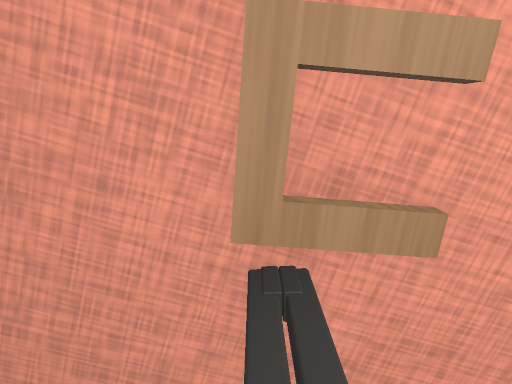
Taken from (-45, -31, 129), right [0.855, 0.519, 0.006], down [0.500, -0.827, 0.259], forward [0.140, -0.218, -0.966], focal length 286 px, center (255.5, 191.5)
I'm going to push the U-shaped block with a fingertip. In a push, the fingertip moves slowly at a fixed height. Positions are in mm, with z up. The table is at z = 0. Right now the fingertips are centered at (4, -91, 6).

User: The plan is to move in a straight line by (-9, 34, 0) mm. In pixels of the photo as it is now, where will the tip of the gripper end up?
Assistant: (301, 213)

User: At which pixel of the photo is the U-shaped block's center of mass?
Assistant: (329, 139)

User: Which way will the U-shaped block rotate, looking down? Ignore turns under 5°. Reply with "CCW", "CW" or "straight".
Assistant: straight
